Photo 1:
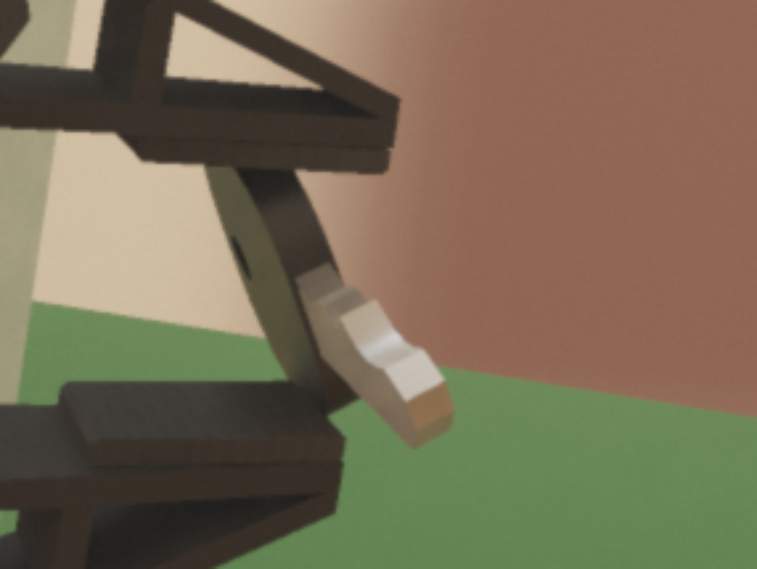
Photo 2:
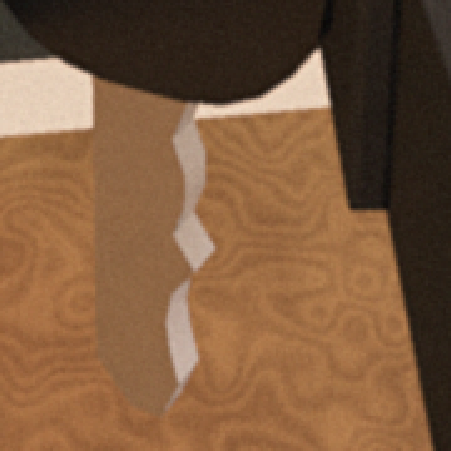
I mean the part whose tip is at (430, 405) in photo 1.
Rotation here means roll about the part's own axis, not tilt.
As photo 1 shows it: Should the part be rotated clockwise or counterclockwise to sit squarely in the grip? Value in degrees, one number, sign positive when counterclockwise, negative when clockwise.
-28
